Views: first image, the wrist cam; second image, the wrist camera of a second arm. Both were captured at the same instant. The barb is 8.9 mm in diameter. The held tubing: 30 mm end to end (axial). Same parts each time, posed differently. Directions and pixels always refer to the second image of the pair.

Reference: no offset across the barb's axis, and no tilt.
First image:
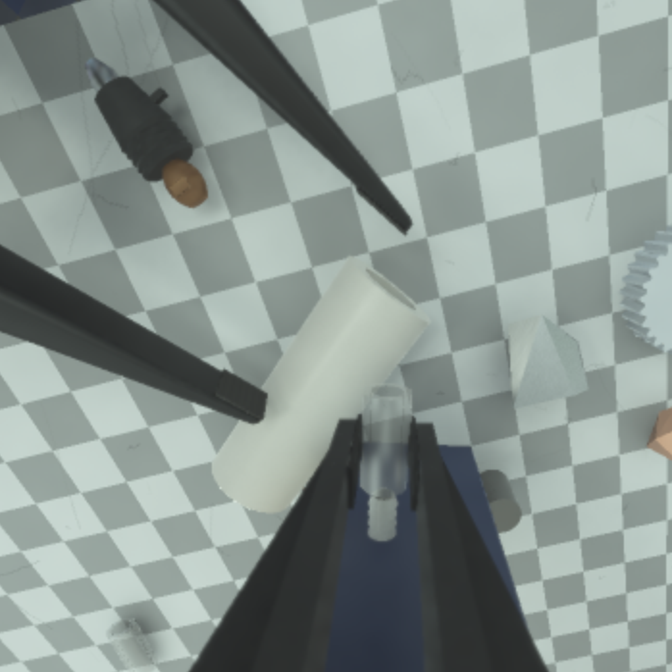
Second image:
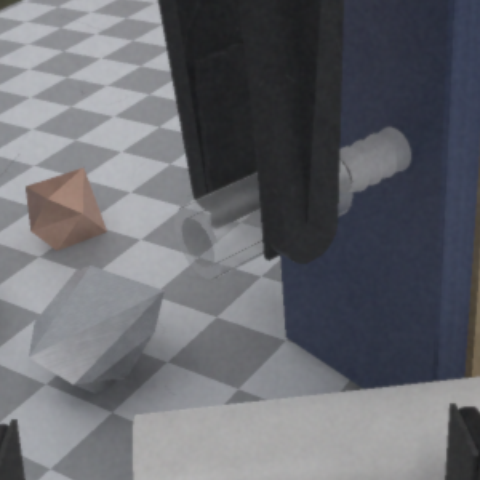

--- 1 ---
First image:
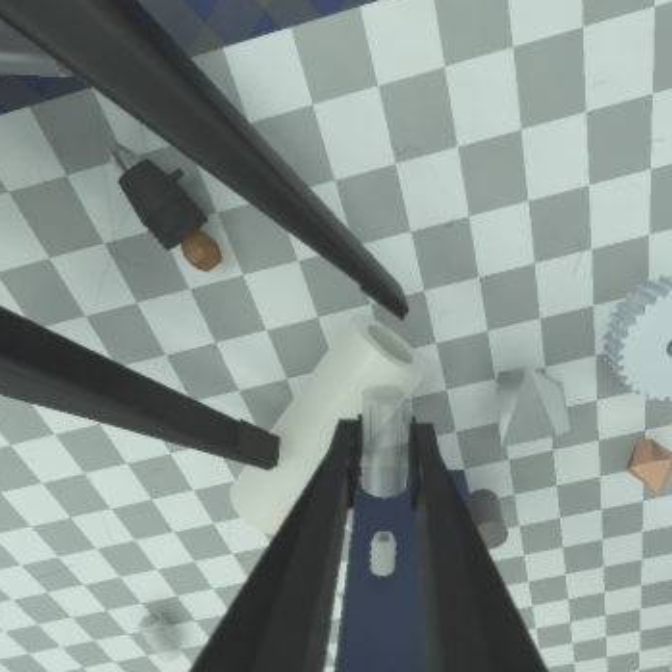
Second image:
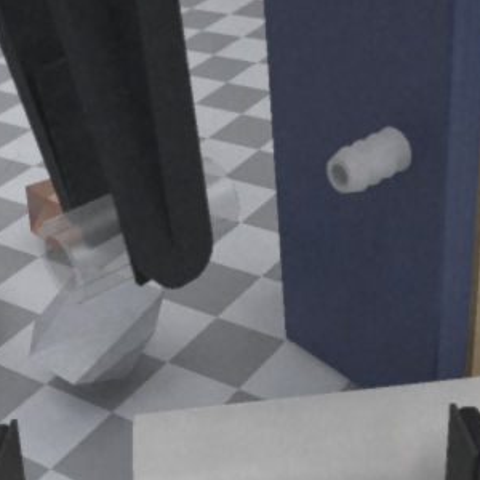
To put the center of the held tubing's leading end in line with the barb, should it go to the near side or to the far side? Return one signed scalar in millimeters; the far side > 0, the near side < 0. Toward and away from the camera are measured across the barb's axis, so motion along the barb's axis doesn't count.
5.2
